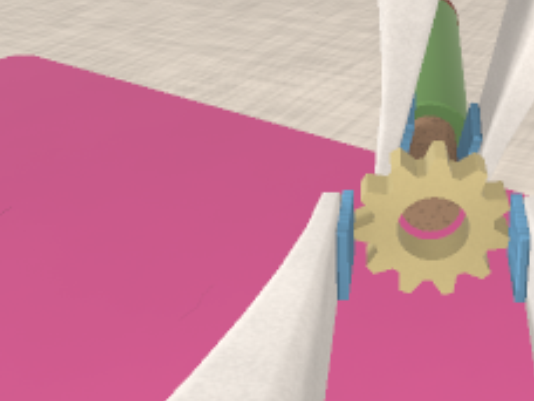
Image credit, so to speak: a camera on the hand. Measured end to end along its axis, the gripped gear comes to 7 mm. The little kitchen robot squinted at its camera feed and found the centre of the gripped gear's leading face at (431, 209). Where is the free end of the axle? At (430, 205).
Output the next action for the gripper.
Swing the gripped gear's back end 2.6 degrees to the left, pivoting on its leading end. Move the gripped gear 4.4 mm away from the viewer. Then slide it straight on.
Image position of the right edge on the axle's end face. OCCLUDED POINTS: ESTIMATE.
(460, 205)
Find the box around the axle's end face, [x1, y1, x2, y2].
[400, 179, 460, 231]
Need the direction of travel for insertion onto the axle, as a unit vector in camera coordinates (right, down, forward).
[0.00, -0.38, 0.92]
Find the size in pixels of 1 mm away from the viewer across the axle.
4.2
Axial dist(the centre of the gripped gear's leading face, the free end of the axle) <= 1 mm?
No
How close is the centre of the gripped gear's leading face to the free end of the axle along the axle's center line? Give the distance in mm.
9.0 mm
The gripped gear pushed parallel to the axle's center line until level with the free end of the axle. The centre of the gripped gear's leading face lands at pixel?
(430, 186)
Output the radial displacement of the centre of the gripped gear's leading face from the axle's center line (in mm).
4.4 mm
